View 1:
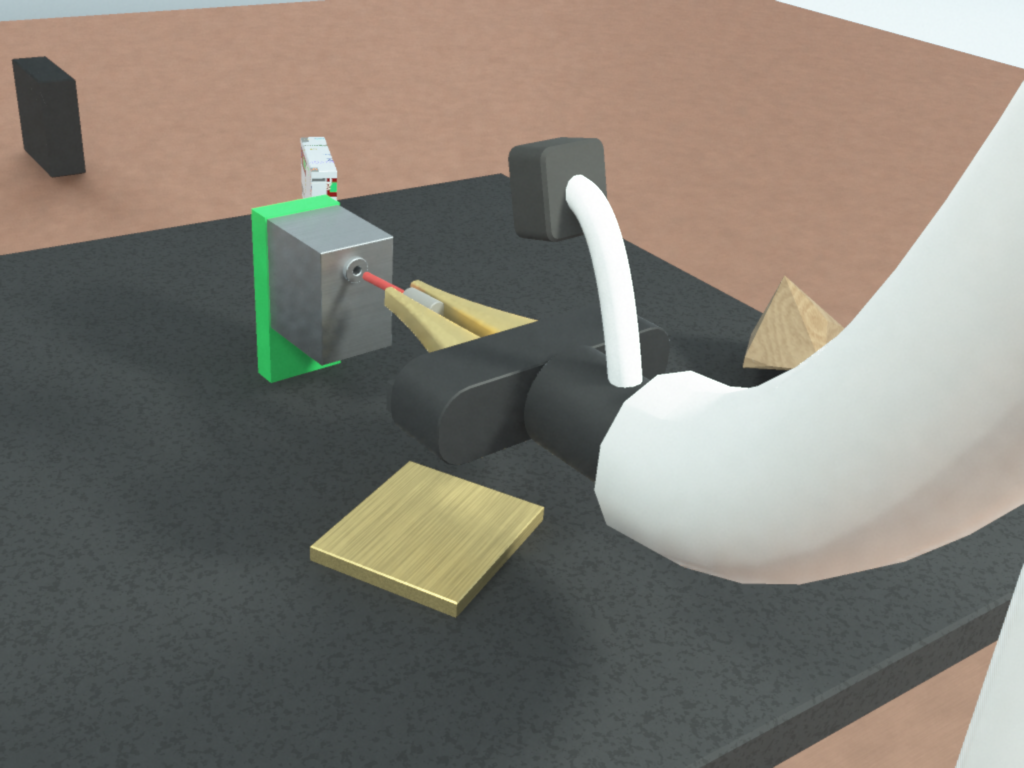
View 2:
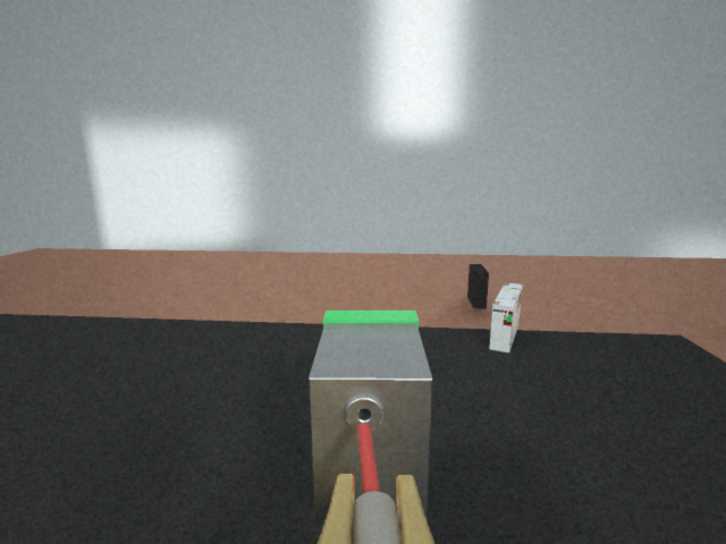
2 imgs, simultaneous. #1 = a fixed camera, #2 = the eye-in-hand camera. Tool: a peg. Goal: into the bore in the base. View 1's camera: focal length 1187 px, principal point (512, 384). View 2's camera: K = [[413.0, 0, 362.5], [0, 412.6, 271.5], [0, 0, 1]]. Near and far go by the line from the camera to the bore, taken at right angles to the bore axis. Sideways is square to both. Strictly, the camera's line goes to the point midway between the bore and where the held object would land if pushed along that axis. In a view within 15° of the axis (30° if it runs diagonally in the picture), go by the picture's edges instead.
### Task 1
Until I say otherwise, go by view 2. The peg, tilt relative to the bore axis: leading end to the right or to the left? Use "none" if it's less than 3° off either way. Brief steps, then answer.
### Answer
Leading end at (363, 429)
30 mm back along its center line: (371, 494)
If it were straight, that would be at (361, 494)
The difference has a component of 9.8 px to the right
At about 3.57 px/mm, that's 9.8 / 3.57 = 2.7 mm
Its back end leans asin(2.7 / 30) = 5° that way, so its leading end points to the left
=> left
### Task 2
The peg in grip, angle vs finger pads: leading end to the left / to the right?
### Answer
left
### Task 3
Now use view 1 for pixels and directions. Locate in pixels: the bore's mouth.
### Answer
(357, 270)
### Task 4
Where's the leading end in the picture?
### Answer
(366, 276)
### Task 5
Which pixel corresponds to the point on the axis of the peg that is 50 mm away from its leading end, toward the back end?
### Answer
(427, 308)
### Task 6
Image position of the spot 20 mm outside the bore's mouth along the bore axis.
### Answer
(378, 283)
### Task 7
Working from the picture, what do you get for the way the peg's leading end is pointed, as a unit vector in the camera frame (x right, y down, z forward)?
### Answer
[-0.70, -0.38, 0.61]
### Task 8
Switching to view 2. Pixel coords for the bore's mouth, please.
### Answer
(364, 415)
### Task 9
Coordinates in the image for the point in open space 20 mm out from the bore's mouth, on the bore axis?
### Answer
(363, 451)
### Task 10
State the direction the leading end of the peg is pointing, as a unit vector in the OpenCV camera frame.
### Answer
[-0.07, -0.24, 0.97]
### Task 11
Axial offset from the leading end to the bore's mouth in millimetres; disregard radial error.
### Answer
8.5 mm
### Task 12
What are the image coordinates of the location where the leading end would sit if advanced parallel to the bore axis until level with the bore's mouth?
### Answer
(364, 415)
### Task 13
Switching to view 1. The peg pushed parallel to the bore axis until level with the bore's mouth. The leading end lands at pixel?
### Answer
(357, 270)
